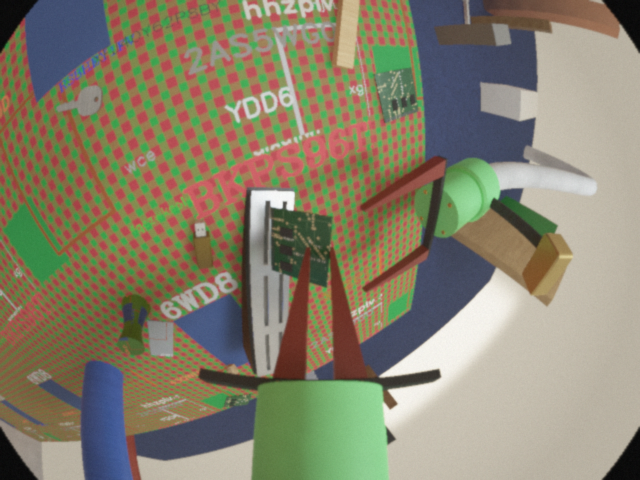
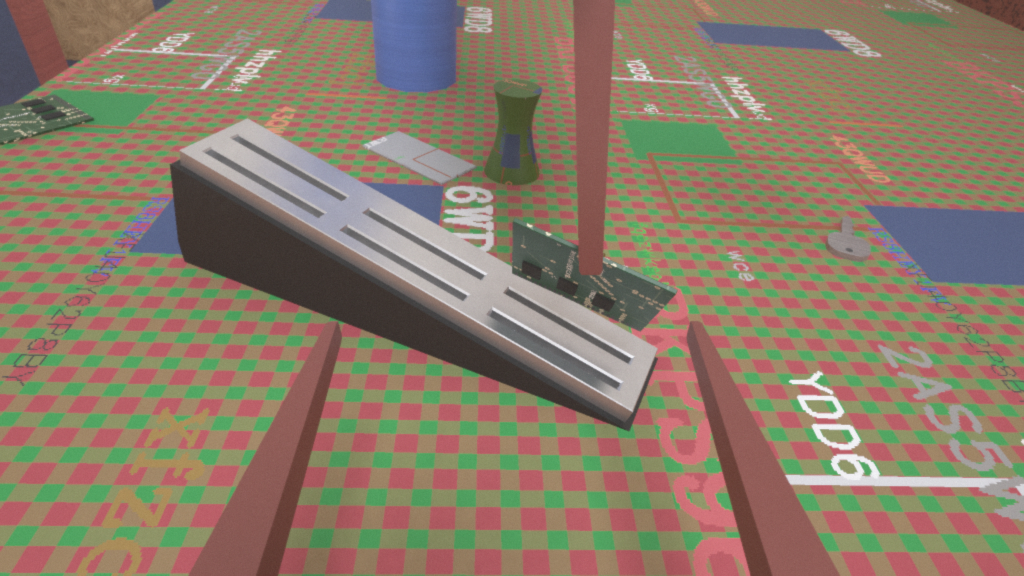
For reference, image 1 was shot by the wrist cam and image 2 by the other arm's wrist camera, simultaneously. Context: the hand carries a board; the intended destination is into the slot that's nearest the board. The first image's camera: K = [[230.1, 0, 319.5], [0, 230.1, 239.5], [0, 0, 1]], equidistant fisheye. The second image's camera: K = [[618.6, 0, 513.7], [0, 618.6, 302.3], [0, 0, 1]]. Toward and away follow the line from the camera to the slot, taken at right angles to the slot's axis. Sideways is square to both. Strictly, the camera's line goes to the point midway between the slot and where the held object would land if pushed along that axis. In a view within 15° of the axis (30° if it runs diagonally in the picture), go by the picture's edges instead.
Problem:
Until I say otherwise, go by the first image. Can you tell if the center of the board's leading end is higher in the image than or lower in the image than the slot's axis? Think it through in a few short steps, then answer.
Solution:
Leading end at (271, 239), slot at (266, 233)
Gap along the axis ≈ 12.7 mm
Pushed straight in, it lands at (266, 235)
Its miss has a component of 1.9 px down in the image
Scale that way ≈ 1.13 px/mm
Offset = 1.9 / 1.13 = 1.7 mm
So: Lower

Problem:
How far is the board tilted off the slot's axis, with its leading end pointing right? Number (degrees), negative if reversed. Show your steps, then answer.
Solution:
Leading end at (271, 239)
50 mm back along its center line: (327, 253)
If it were straight, that would be at (295, 260)
The difference has a component of 37.8 px right
At about 1.38 px/mm, that's 37.8 / 1.38 = 27.4 mm
Its tail end leans asin(27.4 / 50) = 33° that way, so its leading end points left
So: -33

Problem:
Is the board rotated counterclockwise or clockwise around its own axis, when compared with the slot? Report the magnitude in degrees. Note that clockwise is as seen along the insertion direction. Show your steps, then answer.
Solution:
Across its leading end, its midline runs from (270, 207) to (271, 268)
Matched to the slot, that would run from (272, 207) to (270, 269)
So it's rolled about 5° counterclockwise
So: Counterclockwise, 5°

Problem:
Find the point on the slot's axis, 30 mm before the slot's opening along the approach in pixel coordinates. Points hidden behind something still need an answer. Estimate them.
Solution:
(278, 243)

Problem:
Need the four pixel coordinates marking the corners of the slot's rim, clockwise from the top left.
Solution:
(265, 200), (270, 200), (268, 264), (264, 264)

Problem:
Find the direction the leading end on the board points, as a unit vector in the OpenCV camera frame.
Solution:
[-0.88, -0.20, 0.42]

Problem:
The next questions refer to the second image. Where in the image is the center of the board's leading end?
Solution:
(576, 300)

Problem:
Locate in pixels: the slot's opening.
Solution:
(568, 324)

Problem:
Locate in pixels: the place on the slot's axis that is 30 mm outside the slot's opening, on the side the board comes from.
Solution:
(597, 271)

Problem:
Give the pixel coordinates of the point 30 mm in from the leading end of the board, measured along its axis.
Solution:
(585, 277)

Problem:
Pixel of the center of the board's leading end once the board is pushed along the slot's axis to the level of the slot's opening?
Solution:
(564, 322)

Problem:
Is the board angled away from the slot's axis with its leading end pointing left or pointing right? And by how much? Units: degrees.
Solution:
Right, 2°

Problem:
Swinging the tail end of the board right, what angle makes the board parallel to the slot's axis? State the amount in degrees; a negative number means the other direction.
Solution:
2
